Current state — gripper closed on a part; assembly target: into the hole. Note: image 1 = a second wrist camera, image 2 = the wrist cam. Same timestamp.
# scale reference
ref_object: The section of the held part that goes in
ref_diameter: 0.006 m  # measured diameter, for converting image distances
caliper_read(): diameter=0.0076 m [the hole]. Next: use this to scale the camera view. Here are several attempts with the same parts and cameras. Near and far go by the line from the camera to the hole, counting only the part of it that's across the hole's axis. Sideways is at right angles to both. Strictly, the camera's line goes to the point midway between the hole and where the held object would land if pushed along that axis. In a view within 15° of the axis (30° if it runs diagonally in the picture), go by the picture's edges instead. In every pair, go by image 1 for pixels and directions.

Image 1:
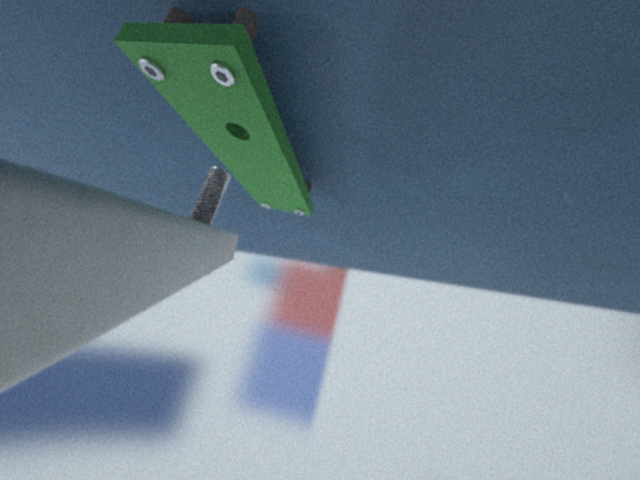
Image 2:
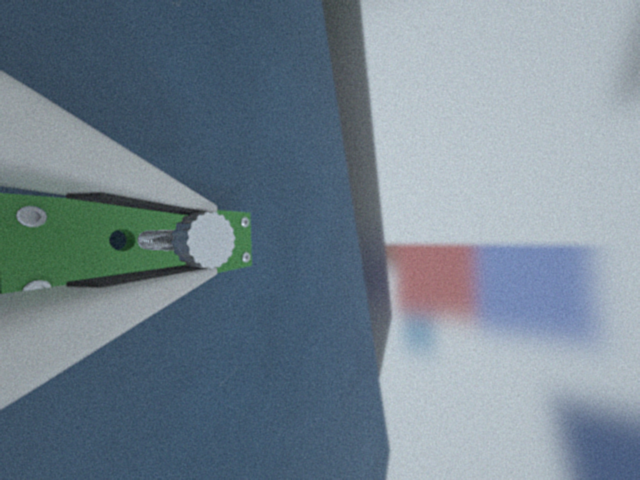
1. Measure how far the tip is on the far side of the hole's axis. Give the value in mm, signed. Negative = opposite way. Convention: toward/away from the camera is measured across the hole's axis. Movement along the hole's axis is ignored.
0.0
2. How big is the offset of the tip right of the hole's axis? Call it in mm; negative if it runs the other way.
0.0
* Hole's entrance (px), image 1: [237, 131]
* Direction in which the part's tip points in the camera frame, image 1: [0.26, -0.94, 0.25]
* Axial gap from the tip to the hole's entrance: 14.3 mm

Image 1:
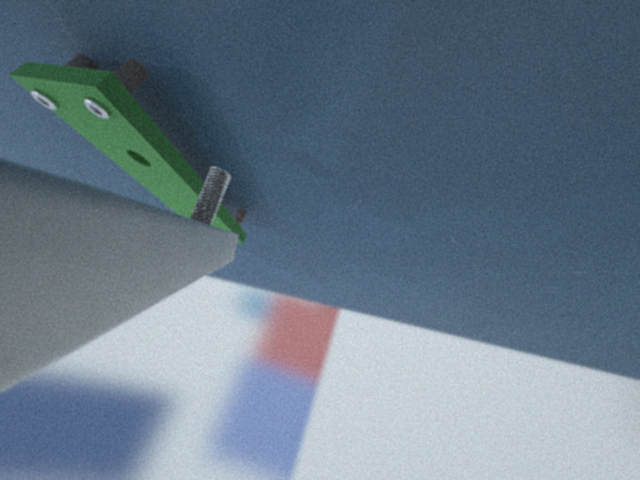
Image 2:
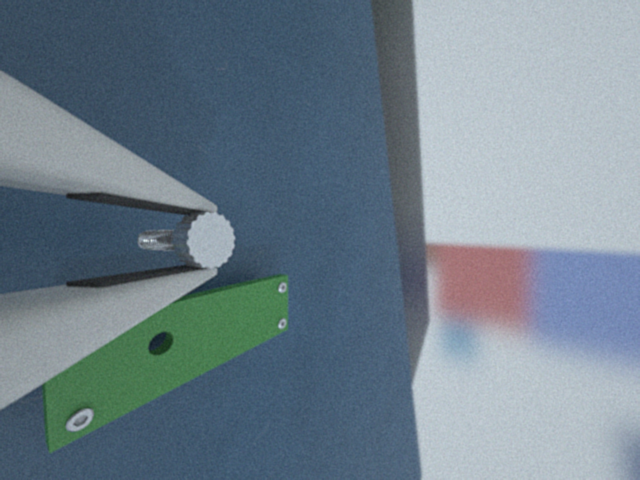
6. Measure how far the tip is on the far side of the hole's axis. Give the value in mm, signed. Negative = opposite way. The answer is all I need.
-28.6
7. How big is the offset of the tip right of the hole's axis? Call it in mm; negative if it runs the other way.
19.3
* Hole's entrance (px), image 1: [139, 158]
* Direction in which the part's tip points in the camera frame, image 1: [0.26, -0.94, 0.25]
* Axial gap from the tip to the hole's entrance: 0.6 mm

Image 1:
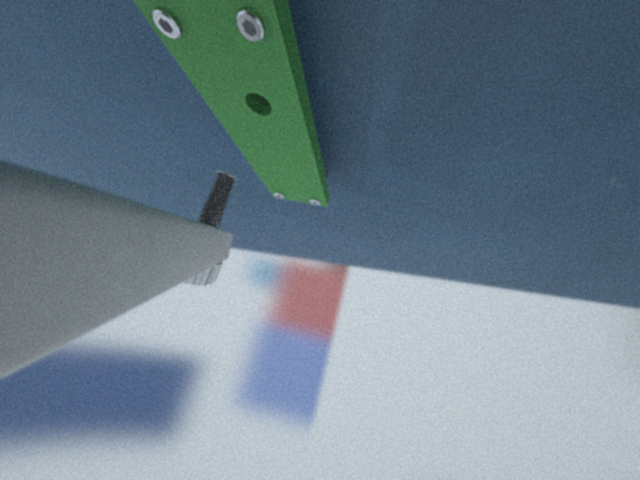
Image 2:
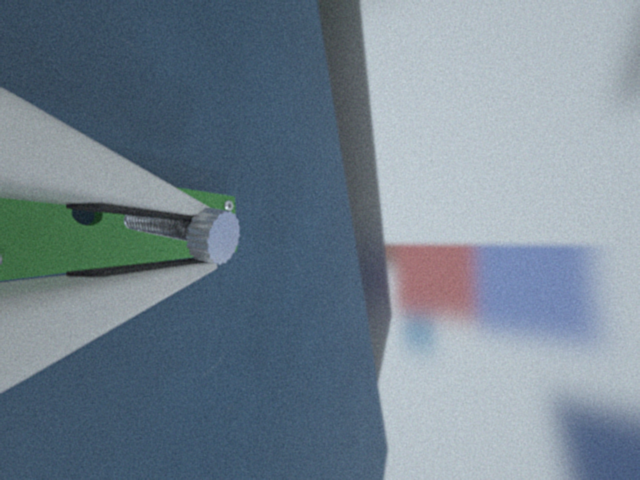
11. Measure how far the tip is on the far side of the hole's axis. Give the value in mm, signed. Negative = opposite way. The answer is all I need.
3.2
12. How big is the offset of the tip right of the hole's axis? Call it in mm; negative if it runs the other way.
-0.7
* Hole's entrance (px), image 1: [258, 104]
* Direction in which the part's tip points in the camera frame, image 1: [0.39, -0.92, -0.06]
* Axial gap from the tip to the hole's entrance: 21.1 mm
